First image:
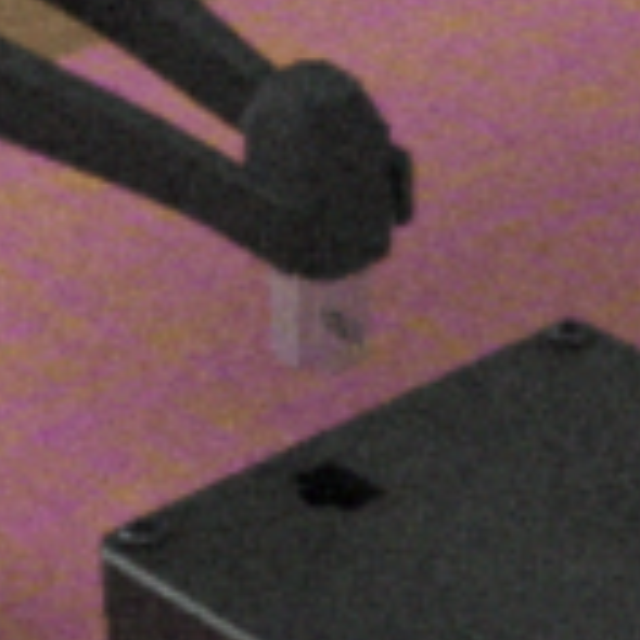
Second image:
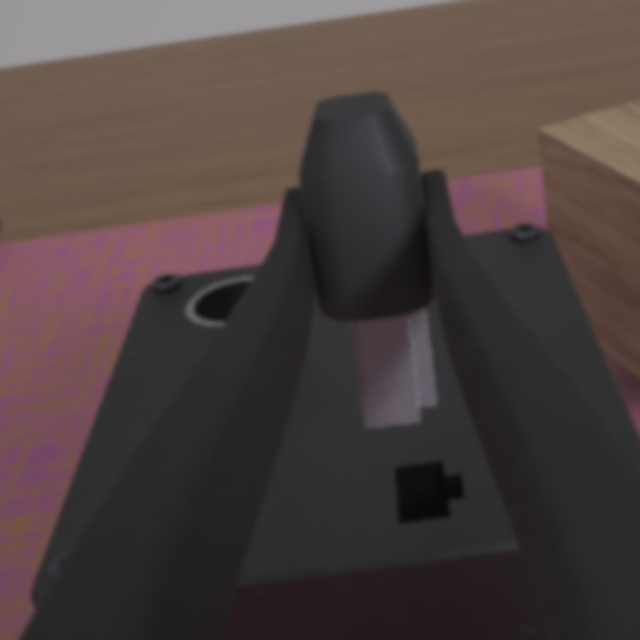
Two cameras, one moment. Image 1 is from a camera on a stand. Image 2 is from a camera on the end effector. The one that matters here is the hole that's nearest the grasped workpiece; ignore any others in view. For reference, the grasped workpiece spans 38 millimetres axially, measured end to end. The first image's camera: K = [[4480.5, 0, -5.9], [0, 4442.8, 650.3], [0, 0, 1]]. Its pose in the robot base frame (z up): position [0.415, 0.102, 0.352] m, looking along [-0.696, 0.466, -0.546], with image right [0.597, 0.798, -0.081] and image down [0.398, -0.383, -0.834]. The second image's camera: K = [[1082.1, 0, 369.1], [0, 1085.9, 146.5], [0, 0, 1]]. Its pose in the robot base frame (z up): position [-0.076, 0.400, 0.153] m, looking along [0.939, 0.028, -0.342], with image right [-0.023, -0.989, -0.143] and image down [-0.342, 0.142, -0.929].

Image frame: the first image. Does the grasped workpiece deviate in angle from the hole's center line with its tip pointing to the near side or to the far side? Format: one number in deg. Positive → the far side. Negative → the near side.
3
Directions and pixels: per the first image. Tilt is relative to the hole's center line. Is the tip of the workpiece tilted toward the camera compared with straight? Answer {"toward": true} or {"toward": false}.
{"toward": false}
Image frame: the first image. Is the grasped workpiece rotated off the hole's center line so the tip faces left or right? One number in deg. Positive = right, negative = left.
-1
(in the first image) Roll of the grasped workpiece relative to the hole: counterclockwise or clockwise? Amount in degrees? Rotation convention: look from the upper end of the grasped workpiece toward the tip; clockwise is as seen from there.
1 degree clockwise
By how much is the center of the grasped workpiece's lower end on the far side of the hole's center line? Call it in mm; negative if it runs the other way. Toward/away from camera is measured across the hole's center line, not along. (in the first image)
4.4
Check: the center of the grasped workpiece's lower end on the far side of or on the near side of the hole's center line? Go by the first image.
far side
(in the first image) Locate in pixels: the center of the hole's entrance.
[338, 485]
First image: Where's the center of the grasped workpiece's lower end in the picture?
[321, 349]
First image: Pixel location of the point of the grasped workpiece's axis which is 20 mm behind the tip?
[318, 211]
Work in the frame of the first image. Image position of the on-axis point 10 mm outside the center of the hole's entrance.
[335, 417]
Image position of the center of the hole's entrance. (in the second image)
[421, 491]
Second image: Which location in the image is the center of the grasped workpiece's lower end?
[392, 401]
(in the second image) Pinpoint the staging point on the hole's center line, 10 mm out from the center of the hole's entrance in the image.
[411, 427]
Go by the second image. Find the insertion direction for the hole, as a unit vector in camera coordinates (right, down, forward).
[0.14, 0.93, 0.34]
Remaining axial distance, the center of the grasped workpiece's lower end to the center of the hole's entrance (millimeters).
17.2 mm
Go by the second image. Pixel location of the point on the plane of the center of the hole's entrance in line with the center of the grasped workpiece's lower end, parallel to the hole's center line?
[410, 514]
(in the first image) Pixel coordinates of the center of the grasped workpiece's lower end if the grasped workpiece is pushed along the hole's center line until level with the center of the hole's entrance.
[326, 468]
